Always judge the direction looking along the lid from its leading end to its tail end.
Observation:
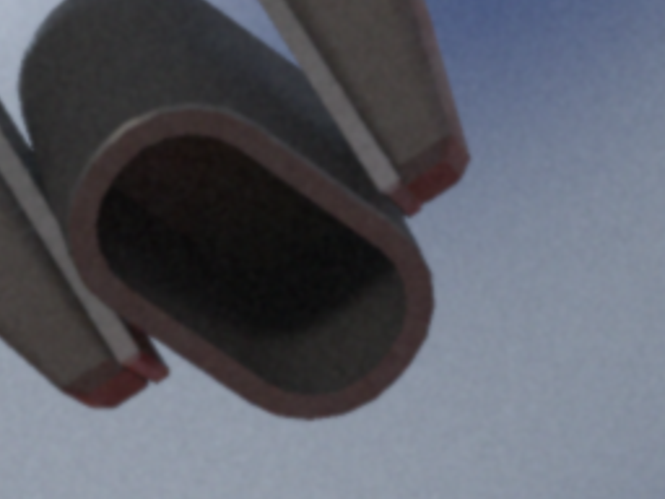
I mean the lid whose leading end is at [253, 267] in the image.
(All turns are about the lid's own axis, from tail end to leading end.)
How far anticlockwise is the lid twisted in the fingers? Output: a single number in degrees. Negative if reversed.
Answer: 18.5
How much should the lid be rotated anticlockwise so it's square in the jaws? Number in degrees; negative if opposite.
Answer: -18.5
